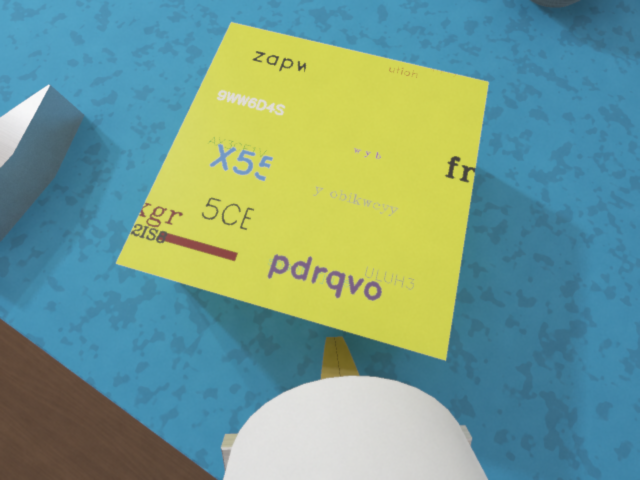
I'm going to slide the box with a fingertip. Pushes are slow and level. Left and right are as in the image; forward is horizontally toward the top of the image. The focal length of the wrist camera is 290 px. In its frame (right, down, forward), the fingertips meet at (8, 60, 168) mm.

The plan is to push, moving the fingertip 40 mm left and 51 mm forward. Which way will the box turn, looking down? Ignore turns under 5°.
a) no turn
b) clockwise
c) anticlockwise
b

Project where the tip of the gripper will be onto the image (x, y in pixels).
(269, 256)

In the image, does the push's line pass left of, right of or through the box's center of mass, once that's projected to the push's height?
Left of it

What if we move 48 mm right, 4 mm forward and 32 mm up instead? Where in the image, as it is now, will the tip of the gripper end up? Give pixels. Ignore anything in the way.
(437, 339)

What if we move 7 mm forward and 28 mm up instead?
(337, 331)
